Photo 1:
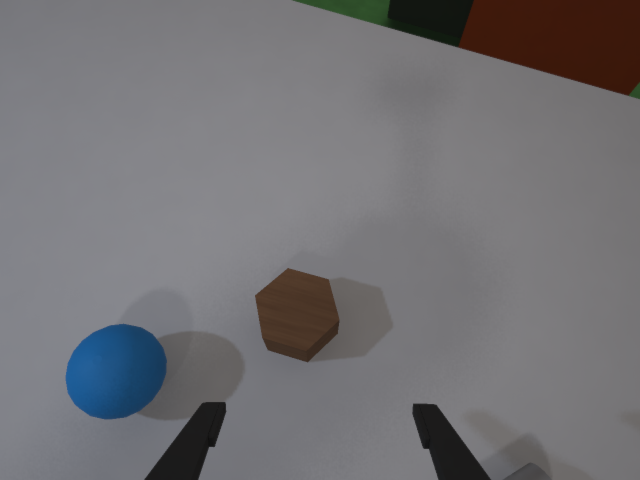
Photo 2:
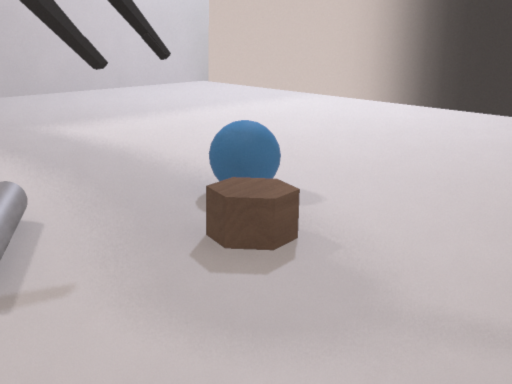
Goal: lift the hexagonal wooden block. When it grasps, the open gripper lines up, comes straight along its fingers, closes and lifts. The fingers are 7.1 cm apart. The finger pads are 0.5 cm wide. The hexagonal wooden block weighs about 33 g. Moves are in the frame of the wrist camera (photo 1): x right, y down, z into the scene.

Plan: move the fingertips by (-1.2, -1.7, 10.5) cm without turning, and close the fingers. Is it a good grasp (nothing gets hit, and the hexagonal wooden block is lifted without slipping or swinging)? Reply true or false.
true
